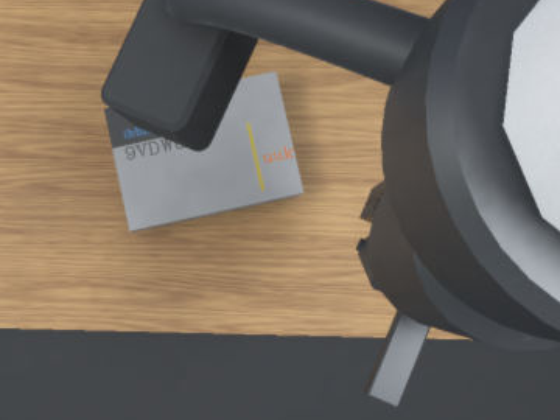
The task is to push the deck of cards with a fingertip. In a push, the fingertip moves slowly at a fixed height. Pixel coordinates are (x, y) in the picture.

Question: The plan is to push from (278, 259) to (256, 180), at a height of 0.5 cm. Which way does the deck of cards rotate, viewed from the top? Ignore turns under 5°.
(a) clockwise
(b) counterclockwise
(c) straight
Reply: b
